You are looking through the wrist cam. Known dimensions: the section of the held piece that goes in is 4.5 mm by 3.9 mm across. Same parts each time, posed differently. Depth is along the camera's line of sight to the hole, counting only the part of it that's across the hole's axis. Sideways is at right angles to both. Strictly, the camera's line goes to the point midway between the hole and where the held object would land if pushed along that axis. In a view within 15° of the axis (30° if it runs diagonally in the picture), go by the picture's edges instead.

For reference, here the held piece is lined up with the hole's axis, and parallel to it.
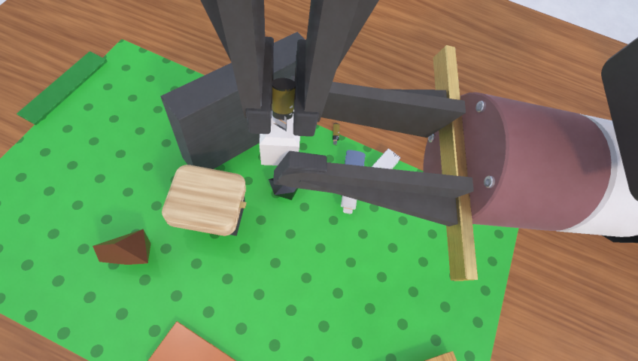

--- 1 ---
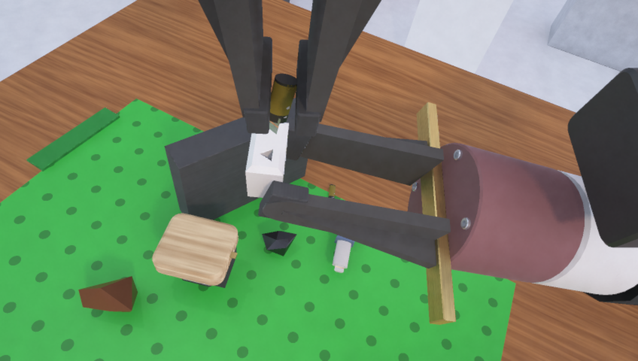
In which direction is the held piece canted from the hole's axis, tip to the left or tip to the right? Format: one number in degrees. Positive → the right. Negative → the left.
-7
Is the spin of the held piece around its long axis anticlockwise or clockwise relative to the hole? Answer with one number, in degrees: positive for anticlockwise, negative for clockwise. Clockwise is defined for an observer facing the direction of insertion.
-2
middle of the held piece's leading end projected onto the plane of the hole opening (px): (273, 152)

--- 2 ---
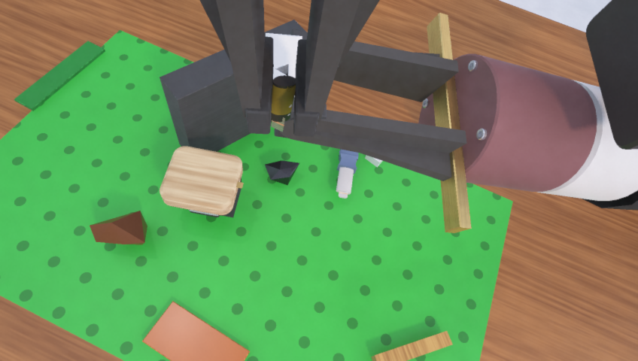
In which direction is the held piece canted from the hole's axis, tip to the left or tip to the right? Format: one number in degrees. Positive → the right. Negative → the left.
-2
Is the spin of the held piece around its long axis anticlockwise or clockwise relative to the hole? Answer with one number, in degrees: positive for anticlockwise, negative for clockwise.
7
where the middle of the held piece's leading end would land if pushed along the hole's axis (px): (278, 126)

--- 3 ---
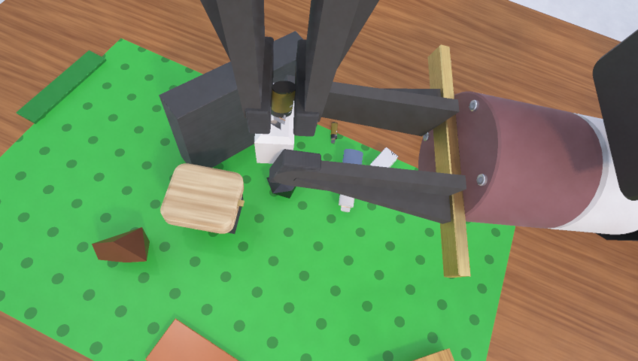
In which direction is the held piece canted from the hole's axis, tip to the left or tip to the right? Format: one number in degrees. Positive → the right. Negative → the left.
-2
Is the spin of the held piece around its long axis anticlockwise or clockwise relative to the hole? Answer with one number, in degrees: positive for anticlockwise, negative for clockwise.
5
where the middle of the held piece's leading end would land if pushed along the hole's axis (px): (280, 122)

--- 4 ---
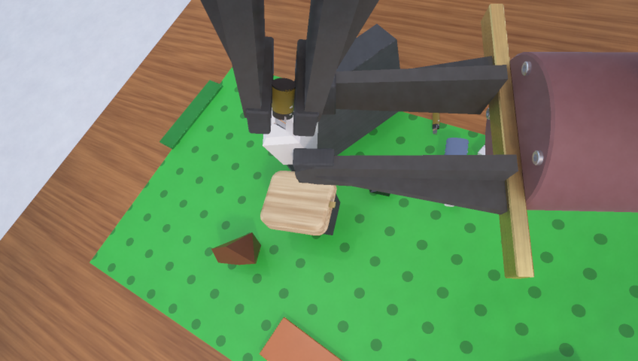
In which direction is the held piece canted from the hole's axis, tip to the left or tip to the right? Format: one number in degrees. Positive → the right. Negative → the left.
-17
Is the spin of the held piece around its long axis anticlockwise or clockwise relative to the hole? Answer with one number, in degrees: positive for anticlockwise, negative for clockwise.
-1
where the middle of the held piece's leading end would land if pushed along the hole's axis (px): (283, 124)

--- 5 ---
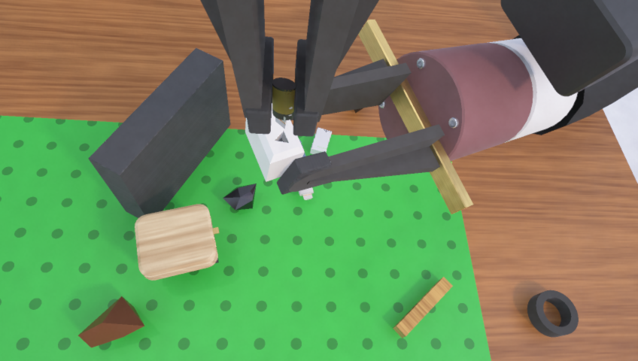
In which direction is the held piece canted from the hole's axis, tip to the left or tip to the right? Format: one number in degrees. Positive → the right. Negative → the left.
5
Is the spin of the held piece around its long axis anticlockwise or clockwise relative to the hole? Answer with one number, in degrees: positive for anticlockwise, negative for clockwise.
-34
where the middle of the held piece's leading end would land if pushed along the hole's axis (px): (279, 135)
